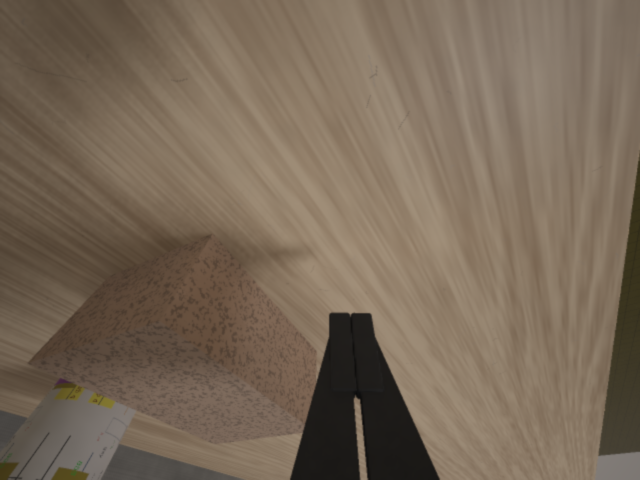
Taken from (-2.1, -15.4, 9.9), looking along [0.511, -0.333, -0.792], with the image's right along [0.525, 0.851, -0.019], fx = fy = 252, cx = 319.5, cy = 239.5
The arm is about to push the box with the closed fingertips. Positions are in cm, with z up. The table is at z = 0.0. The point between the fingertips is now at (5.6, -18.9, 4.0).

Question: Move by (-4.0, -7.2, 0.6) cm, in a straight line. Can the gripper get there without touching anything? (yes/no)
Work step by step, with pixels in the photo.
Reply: Path of the gripper's tip: (349, 317) to (136, 333)
Height above the table: 4.0 cm to 4.5 cm
After 4.9 cm, a finger hits the box at (194, 346).
Answer: no

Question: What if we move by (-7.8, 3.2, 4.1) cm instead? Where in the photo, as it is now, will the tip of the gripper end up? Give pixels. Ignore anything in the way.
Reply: (270, 45)

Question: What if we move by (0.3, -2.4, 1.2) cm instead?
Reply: (299, 367)

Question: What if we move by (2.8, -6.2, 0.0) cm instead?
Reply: (269, 381)

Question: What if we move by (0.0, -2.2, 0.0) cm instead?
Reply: (302, 333)

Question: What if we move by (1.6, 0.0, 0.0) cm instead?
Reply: (367, 337)

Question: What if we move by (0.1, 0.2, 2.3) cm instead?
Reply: (361, 379)

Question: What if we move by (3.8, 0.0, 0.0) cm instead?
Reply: (388, 360)
